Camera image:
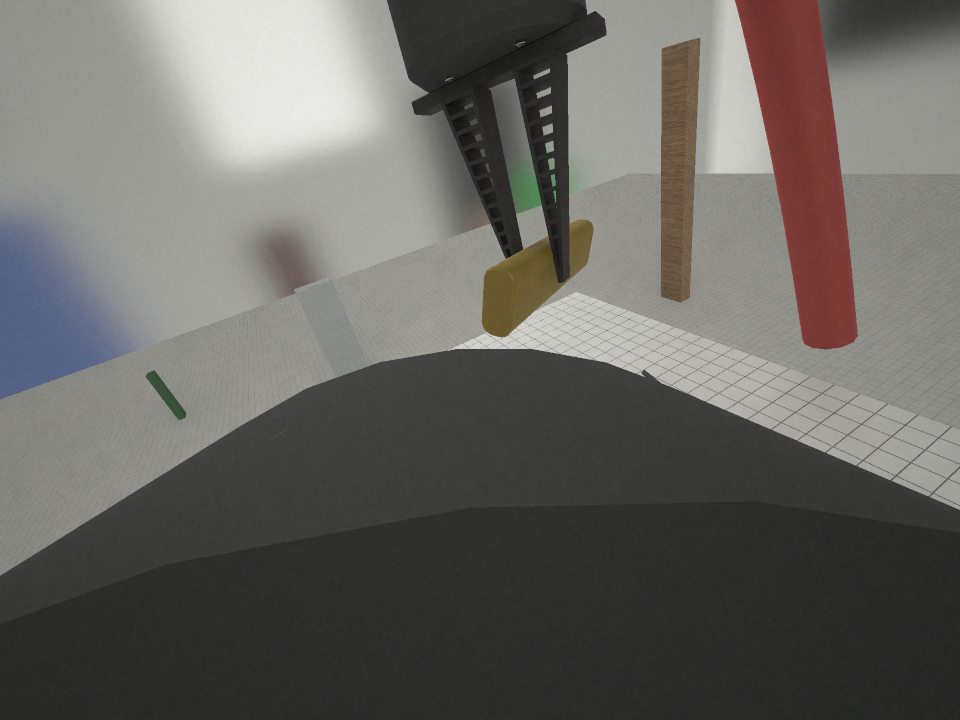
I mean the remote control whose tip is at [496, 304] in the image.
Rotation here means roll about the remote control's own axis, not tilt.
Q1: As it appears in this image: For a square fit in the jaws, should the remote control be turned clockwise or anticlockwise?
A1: anticlockwise
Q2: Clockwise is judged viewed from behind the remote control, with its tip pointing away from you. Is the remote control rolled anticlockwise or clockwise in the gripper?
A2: anticlockwise
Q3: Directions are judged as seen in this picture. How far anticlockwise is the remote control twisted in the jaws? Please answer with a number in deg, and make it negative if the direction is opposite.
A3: -20
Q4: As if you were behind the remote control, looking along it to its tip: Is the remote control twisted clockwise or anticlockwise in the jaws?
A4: anticlockwise
